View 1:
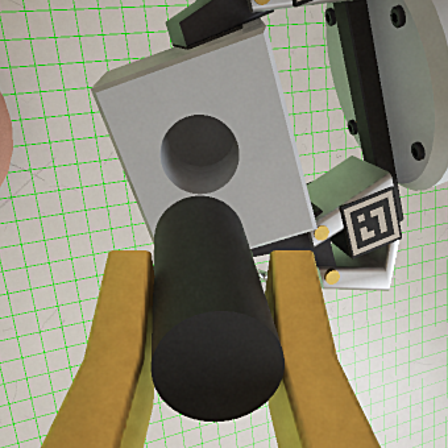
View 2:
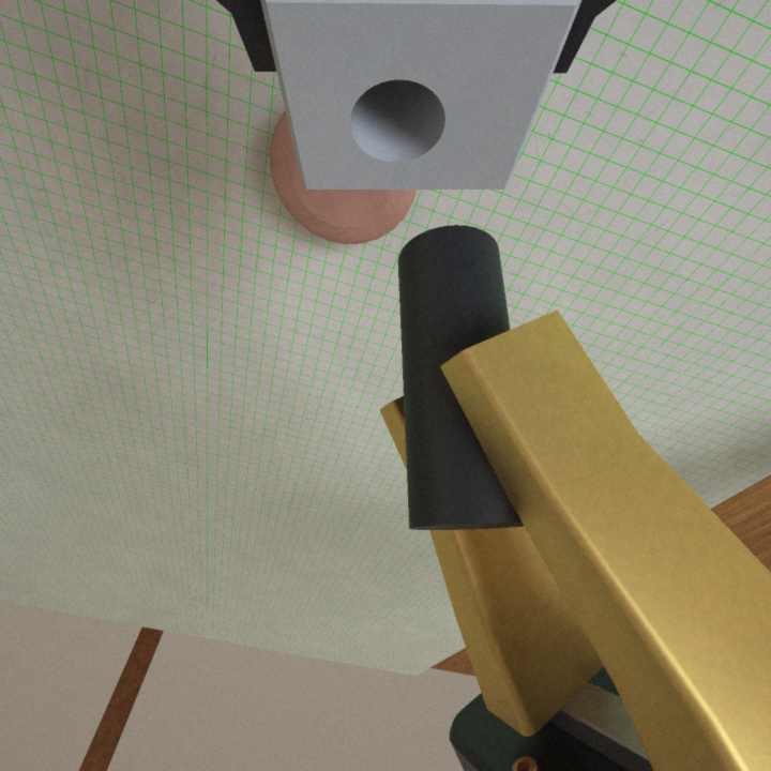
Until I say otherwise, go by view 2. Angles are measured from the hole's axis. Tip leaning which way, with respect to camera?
Away from the camera.
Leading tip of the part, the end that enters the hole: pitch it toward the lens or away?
Toward the lens
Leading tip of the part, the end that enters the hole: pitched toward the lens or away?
Away
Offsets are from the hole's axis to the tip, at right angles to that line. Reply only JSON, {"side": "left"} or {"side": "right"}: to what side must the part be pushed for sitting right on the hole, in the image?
{"side": "left"}
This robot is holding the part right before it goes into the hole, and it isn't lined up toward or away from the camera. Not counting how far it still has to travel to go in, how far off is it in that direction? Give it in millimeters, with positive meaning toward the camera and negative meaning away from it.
-3.9 mm
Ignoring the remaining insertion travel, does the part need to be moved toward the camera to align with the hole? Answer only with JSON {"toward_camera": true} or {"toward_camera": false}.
{"toward_camera": true}
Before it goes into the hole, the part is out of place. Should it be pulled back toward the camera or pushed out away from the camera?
Pulled back
